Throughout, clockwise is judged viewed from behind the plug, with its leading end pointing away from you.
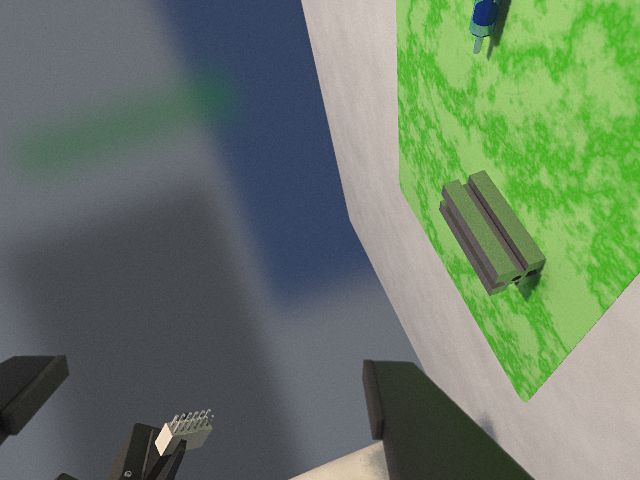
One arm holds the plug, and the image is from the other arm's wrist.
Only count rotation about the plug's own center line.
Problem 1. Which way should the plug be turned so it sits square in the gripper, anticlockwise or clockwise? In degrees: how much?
31 degrees anticlockwise
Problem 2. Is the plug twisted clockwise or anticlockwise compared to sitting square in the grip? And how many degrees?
31 degrees clockwise
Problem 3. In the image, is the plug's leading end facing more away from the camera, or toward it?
toward
